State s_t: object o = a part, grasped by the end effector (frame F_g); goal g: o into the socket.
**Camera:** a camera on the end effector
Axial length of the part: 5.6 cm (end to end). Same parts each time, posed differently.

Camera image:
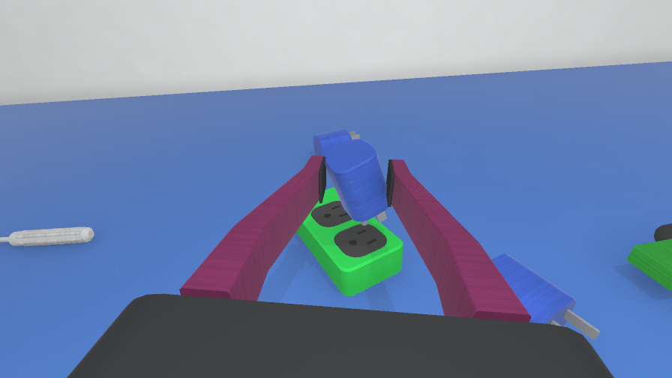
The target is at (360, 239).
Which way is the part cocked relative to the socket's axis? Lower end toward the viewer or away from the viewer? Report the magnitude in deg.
Away, 8°
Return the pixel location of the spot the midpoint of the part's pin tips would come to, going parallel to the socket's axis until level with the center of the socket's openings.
(372, 231)
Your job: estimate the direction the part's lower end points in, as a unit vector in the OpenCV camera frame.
[0.32, 0.75, 0.58]

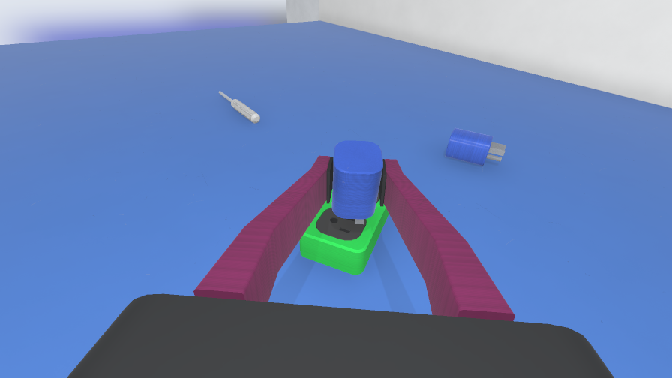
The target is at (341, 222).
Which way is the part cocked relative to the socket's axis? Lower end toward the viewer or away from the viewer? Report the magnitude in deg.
Away, 9°
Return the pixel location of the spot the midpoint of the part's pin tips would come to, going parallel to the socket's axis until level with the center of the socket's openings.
(351, 220)
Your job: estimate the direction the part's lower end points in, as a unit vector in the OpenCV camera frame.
[-0.04, 0.70, 0.71]

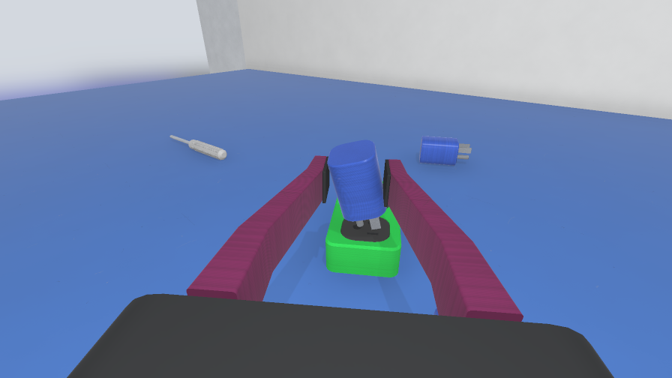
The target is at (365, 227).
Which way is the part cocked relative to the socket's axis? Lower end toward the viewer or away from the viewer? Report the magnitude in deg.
Away, 5°
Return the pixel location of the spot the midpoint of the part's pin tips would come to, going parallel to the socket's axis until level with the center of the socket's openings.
(368, 227)
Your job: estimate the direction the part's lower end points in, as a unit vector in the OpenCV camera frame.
[0.24, 0.82, 0.51]

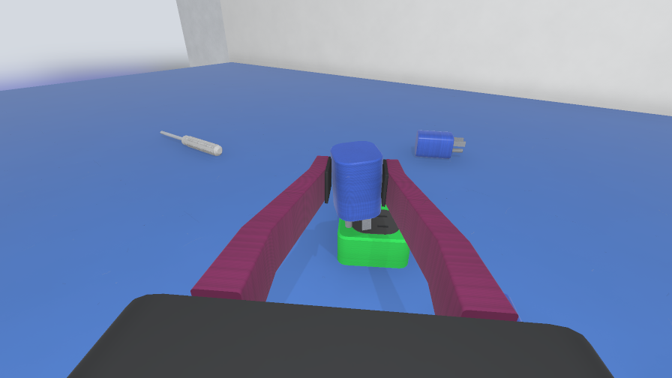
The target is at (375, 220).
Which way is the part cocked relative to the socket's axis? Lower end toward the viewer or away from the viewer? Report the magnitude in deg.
Away, 3°
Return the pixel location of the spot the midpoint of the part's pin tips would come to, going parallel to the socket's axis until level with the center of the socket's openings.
(356, 225)
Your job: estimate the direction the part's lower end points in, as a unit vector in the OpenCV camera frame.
[0.05, 0.85, 0.53]

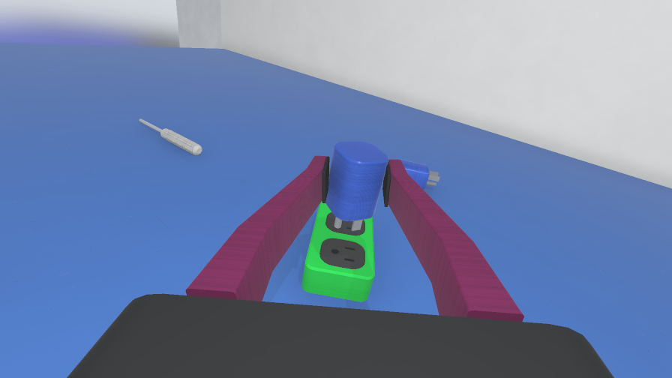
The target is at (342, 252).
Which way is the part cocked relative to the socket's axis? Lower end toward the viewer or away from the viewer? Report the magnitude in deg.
0°
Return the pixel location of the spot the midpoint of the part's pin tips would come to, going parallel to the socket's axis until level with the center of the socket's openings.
(338, 255)
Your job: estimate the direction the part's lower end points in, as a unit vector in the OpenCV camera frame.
[-0.16, 0.86, 0.49]

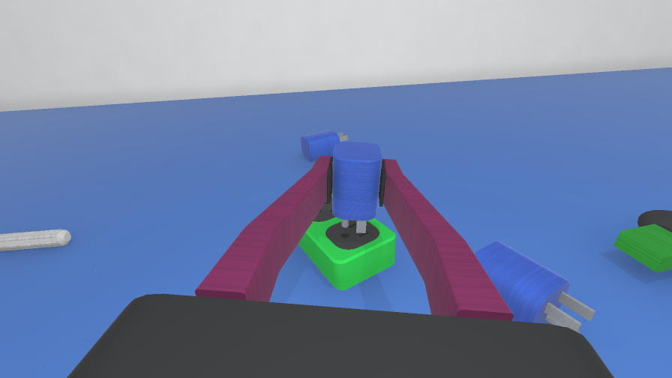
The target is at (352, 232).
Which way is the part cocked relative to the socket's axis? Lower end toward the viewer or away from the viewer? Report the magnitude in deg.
0°
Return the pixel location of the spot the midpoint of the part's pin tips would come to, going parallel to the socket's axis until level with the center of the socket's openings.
(353, 230)
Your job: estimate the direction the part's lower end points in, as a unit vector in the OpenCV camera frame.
[-0.02, 0.87, 0.48]

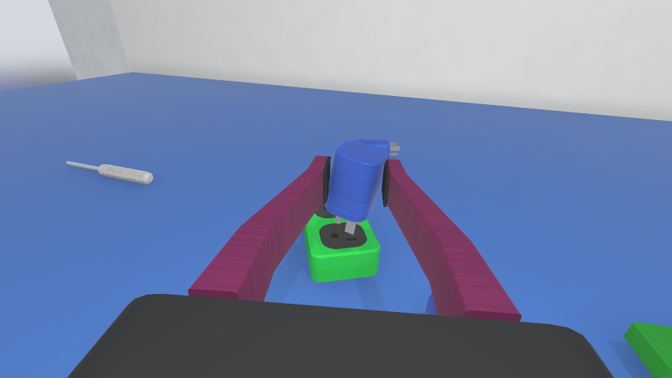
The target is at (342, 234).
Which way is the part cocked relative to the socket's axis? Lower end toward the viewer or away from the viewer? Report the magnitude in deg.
Away, 1°
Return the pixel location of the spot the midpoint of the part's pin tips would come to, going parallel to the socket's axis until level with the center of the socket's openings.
(345, 242)
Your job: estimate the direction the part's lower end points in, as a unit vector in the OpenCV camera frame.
[-0.16, 0.85, 0.50]

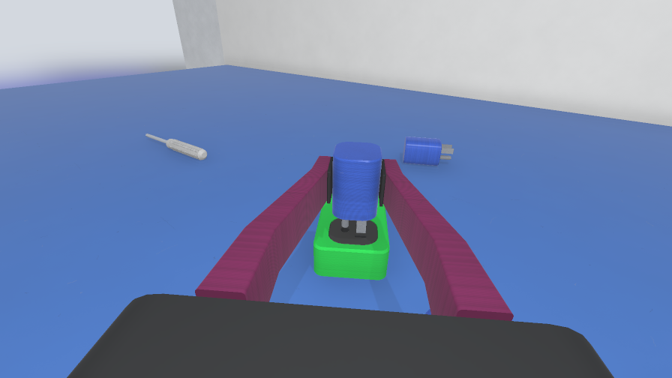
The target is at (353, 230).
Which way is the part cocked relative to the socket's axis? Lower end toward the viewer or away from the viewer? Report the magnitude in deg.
0°
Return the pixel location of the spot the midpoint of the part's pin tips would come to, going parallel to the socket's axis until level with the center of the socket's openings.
(353, 230)
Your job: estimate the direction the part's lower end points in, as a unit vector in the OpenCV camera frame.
[-0.02, 0.87, 0.48]
